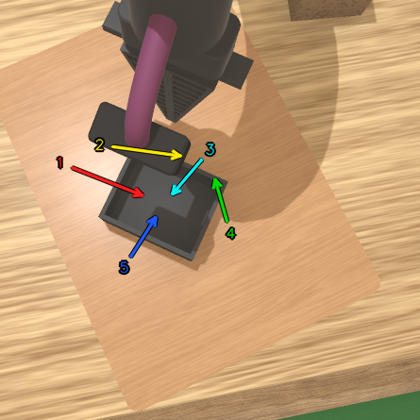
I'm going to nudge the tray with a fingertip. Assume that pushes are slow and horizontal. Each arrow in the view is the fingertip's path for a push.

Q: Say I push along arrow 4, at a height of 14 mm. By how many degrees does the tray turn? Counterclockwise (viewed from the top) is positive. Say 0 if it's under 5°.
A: 21
